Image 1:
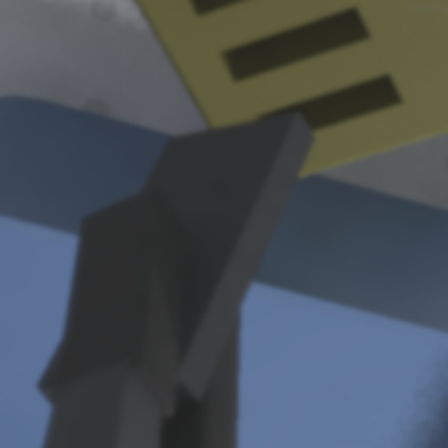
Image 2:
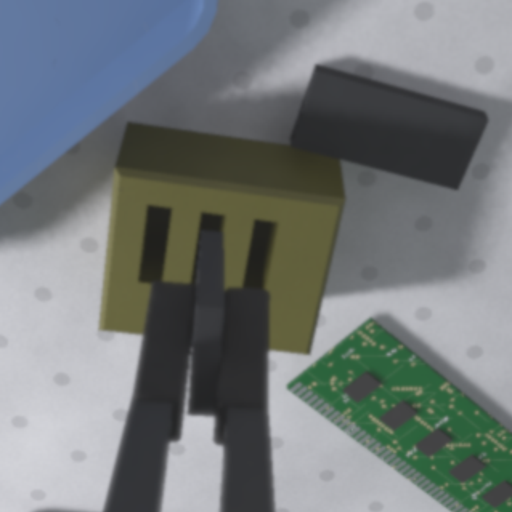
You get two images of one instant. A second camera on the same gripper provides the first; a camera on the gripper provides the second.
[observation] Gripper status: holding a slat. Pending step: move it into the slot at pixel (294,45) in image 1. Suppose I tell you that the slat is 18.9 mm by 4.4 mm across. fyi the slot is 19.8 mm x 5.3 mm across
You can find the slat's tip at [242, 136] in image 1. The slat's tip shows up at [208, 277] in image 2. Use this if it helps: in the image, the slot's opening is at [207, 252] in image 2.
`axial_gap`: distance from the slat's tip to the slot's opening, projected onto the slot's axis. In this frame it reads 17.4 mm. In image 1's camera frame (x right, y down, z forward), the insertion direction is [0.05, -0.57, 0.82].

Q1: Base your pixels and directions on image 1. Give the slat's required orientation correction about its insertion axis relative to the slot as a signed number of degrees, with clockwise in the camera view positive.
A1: 3°

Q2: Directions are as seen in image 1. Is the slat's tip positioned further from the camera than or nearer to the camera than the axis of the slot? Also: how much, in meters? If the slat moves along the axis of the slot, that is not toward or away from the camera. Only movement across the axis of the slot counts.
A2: Further, 0.0025 m

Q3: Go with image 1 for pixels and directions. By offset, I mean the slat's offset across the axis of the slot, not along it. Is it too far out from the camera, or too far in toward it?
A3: Too far out from the camera, 2.5 mm.

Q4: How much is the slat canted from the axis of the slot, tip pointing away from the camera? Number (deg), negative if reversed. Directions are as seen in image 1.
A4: -8

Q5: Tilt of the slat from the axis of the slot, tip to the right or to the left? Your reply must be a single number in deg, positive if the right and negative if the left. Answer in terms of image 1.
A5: 13
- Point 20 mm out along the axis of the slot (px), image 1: [283, 138]
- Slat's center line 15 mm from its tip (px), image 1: [199, 222]
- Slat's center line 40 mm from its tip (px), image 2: [205, 360]
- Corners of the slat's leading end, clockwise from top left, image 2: [201, 230], [224, 231], [215, 322], [193, 321]
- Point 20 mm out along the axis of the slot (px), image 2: [202, 307]
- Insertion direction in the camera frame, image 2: [-0.04, -0.48, 0.87]
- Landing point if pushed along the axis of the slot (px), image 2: [212, 230]
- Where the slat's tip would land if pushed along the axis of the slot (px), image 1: [254, 56]

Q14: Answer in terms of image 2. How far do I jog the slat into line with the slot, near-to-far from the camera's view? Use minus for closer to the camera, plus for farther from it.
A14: +5.6 mm

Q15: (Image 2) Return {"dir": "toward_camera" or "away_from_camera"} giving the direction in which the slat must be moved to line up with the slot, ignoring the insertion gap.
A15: {"dir": "away_from_camera"}
